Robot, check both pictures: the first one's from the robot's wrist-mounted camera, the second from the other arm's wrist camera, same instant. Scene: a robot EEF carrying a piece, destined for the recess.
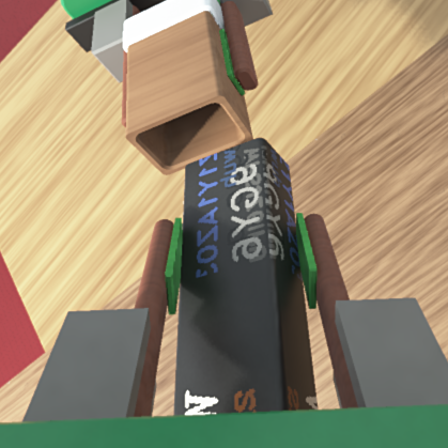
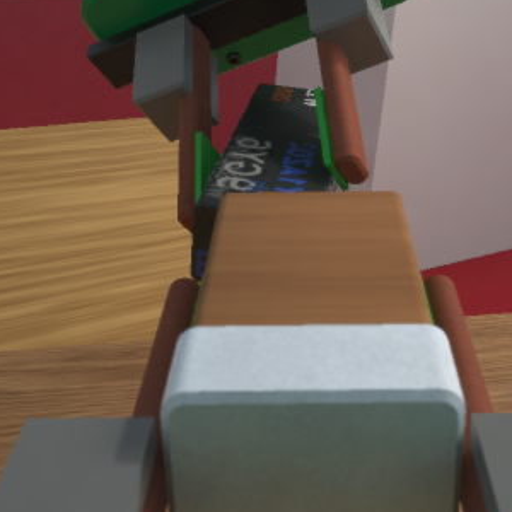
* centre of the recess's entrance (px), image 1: (191, 138)
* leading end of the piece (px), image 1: (237, 165)
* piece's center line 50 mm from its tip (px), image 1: (243, 336)
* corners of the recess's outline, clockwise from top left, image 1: (134, 137), (218, 102), (245, 139), (167, 170)
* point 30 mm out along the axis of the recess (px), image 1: (199, 219)
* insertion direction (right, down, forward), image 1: [-0.14, -0.70, 0.70]
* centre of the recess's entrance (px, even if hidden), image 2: (311, 252)
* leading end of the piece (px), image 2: (256, 252)
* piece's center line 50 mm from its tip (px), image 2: (288, 155)
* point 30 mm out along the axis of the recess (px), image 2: (310, 185)
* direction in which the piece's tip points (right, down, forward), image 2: [-0.11, 0.34, -0.94]
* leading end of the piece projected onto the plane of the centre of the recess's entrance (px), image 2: (252, 282)
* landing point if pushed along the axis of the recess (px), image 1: (232, 136)

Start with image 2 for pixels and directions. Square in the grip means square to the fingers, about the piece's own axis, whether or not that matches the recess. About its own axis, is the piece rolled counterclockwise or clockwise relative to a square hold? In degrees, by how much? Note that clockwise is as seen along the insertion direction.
counterclockwise, 29°

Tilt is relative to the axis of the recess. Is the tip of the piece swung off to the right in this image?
No.

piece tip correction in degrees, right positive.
6

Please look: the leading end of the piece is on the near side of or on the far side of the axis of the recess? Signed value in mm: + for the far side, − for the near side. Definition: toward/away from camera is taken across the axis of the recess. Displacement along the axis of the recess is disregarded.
7

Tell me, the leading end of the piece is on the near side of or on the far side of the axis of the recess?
far side

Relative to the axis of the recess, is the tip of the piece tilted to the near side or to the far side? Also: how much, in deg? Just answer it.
far side, 1°

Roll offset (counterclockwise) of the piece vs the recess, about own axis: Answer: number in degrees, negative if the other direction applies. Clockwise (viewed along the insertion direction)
6

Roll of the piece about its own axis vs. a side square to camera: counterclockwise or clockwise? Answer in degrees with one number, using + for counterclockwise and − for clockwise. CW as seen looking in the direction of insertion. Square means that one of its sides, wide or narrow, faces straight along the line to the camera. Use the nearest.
-12
